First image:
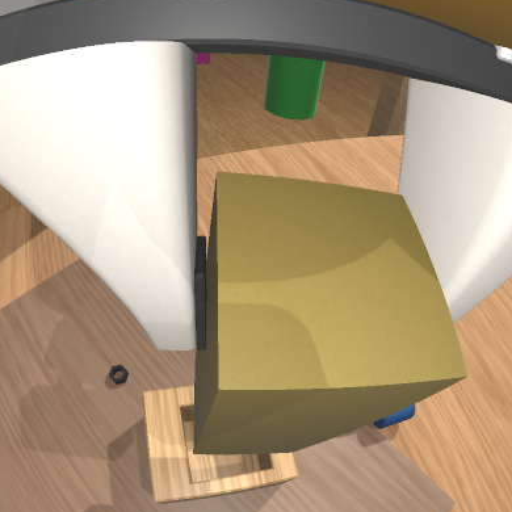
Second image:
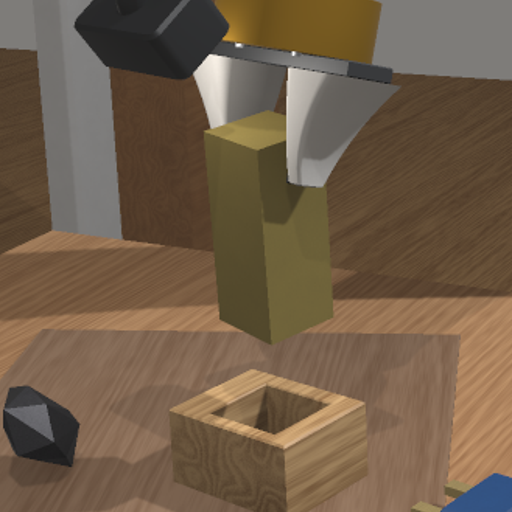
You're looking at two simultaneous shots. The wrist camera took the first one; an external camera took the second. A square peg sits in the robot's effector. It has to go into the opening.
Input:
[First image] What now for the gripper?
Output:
Tilt the square peg's upper end 3.6° left and 4.4° up in the image, pivoting on its bottom. Turn it 9.5° counterclockwise, as seen from its upper end. Move the square peg 4 mm left and 2 mm down in the image. Then guide it straight in.
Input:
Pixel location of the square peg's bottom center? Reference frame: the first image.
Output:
[242, 406]
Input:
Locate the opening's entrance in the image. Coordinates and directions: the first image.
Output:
[225, 437]
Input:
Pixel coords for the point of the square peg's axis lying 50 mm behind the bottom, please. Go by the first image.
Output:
[282, 352]
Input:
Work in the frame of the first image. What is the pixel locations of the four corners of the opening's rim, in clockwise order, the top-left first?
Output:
[179, 406], [255, 394], [272, 468], [191, 482]
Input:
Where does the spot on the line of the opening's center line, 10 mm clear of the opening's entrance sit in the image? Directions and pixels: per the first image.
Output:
[226, 432]
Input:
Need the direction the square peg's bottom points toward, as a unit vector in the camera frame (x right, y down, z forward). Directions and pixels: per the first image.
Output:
[-0.08, 0.53, 0.84]
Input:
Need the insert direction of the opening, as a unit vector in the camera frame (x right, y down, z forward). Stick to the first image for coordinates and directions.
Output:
[-0.02, 0.60, 0.80]
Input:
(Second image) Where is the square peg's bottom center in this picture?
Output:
[276, 318]
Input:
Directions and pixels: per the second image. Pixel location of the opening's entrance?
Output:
[270, 407]
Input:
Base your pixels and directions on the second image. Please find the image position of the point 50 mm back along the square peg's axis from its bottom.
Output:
[268, 202]
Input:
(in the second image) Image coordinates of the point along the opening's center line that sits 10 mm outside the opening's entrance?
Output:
[269, 385]
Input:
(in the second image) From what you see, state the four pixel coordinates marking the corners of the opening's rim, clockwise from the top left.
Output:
[209, 412], [266, 383], [330, 403], [274, 433]
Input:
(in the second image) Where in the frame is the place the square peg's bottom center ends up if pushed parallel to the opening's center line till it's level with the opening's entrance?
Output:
[280, 408]
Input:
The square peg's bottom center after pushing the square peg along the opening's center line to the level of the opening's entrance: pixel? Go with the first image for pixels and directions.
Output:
[233, 432]
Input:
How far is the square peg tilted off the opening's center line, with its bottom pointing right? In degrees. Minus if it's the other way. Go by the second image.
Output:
+1.2
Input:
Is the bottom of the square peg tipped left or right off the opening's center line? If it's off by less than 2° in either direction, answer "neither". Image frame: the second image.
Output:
neither
